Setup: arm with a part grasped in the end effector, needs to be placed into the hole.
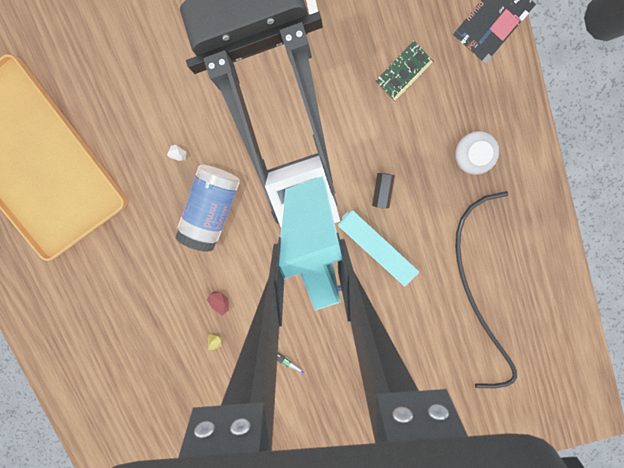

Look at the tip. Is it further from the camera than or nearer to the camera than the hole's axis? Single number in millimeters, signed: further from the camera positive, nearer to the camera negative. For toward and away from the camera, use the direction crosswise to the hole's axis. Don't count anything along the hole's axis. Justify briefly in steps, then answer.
Tip at (310, 199), hole at (303, 204)
Gap along the axis ≈ 6.8 mm
Pushed straight in, it lands at (310, 197)
Its miss has a component of 6.7 px nearer to the camera
Scale that way ≈ 1.37 px/mm
Offset = 6.7 / 1.37 = 4.9 mm
Answer: -4.9
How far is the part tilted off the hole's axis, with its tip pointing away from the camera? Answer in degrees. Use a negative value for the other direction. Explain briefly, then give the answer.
If it were straight, the part would be seen about 17° from end-on
It's seen about 17° from end-on
Its rear end leans 17 - 17 = 0°
Answer: 0
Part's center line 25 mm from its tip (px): (311, 211)
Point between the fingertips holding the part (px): (309, 254)
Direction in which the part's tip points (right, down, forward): [-0.03, -0.36, 0.93]
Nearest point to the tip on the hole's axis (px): (303, 207)
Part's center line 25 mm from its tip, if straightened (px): (311, 211)
